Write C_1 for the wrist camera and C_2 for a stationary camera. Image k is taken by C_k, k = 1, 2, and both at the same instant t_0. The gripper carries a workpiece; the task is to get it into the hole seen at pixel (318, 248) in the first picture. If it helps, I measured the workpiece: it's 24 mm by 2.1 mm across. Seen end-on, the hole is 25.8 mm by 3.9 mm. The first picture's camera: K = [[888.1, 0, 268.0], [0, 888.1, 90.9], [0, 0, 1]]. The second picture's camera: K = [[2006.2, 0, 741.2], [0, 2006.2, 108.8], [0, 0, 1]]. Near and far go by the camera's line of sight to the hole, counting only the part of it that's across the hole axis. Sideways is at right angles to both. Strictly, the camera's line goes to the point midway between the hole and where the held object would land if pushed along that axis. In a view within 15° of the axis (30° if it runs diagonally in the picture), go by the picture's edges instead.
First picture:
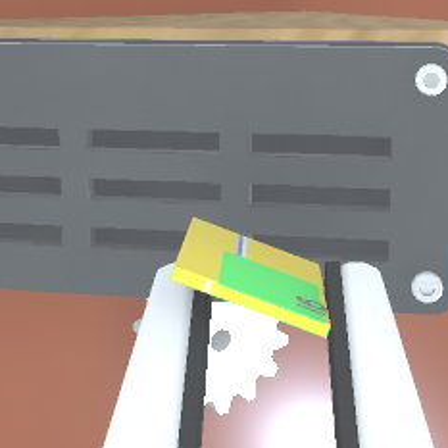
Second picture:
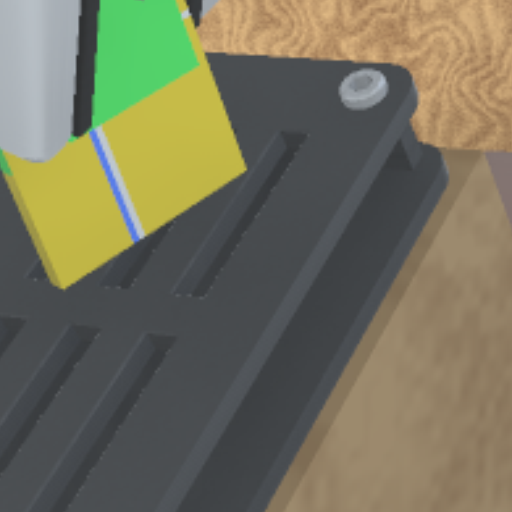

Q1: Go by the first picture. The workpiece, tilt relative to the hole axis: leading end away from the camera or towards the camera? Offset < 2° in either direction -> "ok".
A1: Away
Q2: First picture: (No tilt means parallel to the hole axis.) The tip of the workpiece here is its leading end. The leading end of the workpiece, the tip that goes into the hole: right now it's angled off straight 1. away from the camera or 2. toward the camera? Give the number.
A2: 1
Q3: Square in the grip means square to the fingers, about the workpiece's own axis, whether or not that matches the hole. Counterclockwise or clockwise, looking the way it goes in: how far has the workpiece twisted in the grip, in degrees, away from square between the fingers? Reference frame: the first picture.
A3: clockwise, 21.1 degrees
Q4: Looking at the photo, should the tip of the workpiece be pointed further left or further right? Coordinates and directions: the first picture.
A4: It should be pointed further right.
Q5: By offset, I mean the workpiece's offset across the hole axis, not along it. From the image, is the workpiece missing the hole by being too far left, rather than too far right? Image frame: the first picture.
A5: Yes
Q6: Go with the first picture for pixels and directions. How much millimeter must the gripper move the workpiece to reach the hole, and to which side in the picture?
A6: 10.6 mm to the right
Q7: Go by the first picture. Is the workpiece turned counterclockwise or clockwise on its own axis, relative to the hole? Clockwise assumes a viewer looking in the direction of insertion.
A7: Clockwise
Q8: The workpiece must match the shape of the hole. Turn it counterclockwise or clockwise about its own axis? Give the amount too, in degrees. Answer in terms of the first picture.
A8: 21.1° counterclockwise
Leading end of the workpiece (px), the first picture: (254, 245)
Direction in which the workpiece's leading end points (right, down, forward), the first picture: [0.00, -0.08, 1.00]
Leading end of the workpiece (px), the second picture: (152, 226)
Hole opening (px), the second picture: (242, 209)
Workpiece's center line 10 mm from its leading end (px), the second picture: (121, 147)
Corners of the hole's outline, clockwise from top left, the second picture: (279, 129), (308, 132), (202, 295), (171, 292)
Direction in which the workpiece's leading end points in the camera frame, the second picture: [0.18, 0.85, 0.50]
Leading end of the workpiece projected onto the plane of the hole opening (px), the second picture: (179, 276)
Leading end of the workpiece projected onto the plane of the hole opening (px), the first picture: (261, 233)
